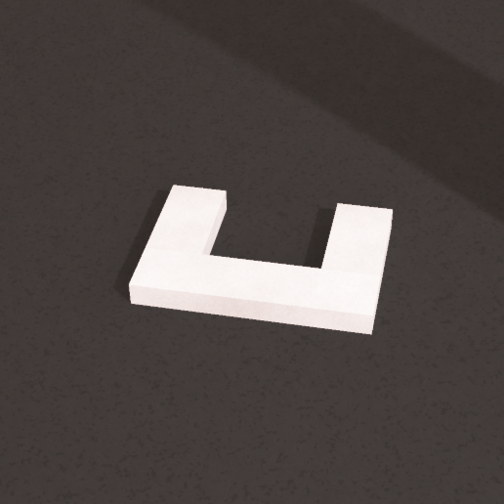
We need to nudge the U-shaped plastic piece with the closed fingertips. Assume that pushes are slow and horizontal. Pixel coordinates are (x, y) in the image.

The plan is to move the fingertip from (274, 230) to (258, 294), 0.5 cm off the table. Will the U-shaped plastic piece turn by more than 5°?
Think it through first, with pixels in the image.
In the image, it goes mostly down.
The center of mass is at (263, 263).
The push's line passes through the center of mass.
Pushing down, through the center of mass, slides it with almost no turn.
Answer: No.
